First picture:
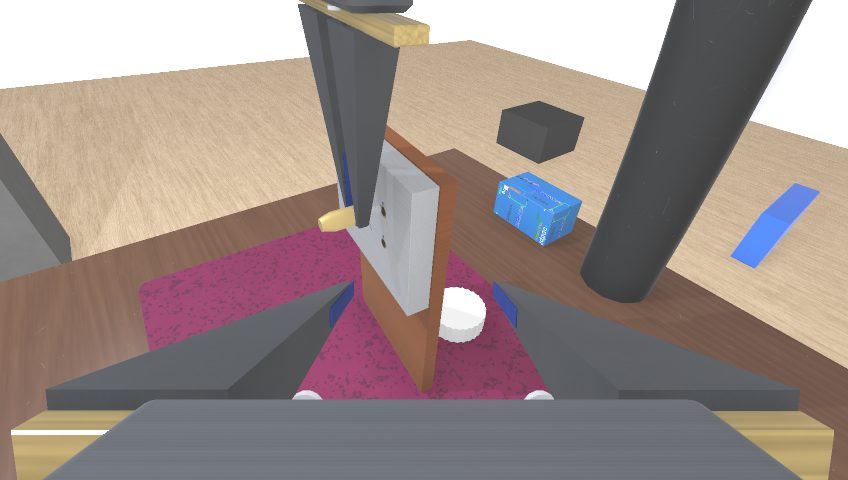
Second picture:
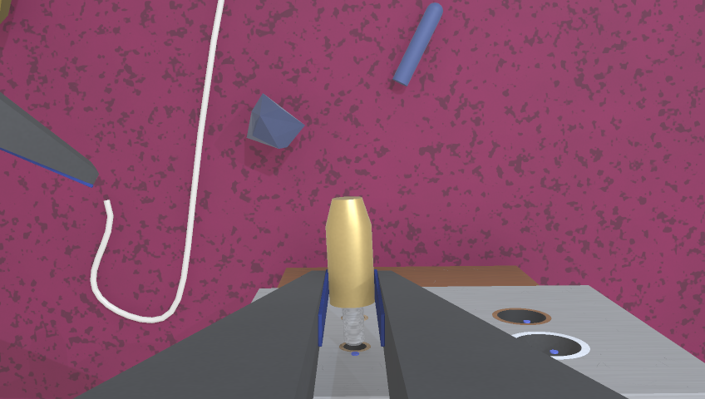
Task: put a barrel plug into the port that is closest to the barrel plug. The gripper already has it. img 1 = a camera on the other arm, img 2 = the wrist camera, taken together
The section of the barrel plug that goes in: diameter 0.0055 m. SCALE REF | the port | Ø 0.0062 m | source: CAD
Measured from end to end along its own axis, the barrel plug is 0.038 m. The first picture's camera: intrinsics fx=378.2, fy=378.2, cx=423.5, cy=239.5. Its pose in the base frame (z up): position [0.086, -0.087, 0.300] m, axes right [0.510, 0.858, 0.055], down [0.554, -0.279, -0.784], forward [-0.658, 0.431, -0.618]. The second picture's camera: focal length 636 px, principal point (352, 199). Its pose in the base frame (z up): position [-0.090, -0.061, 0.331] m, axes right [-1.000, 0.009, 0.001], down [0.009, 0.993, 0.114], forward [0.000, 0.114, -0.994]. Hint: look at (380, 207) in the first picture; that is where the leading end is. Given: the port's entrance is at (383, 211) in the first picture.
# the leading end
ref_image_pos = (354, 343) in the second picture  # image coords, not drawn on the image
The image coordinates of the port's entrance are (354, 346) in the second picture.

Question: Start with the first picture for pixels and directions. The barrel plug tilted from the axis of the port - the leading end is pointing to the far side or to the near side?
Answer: far side
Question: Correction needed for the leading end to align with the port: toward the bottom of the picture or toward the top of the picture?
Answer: down
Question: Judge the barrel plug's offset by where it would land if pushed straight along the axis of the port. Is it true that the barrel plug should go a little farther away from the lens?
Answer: Yes
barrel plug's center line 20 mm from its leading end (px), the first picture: (349, 216)
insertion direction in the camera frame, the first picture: [0.86, -0.28, 0.43]
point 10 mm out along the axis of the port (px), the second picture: (354, 309)
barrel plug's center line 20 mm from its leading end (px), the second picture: (350, 267)
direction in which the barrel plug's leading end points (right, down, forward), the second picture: [0.05, 0.99, 0.11]
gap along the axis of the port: 2.1 mm
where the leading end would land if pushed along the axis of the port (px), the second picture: (354, 351)
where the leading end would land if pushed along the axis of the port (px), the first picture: (383, 206)
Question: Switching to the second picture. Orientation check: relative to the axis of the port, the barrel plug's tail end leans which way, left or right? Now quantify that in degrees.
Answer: 2° left
